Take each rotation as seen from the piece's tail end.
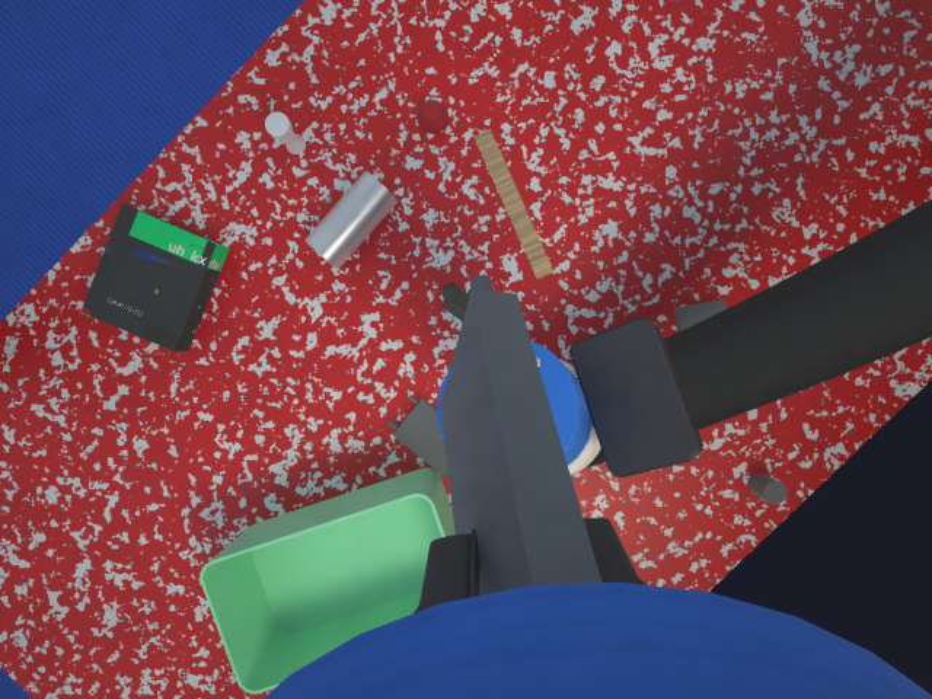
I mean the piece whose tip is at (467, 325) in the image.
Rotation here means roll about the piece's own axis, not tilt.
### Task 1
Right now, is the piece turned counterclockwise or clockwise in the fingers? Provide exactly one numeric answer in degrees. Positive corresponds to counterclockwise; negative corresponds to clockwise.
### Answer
-19
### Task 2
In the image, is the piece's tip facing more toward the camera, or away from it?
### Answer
Away
